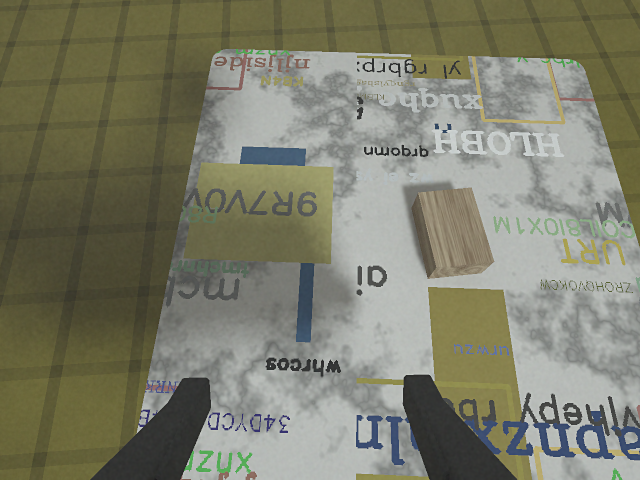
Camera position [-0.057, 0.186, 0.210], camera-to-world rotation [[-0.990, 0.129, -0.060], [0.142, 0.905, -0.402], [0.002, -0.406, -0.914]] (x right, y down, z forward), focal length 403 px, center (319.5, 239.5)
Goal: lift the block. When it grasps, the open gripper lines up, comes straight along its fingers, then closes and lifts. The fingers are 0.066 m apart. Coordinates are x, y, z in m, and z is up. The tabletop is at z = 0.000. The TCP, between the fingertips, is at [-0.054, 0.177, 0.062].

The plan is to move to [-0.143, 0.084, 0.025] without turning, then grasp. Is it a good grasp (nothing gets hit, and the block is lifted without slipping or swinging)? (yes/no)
no

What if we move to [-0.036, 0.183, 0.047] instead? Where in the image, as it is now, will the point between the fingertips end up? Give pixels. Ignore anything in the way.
[262, 420]

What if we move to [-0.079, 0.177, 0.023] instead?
[367, 388]
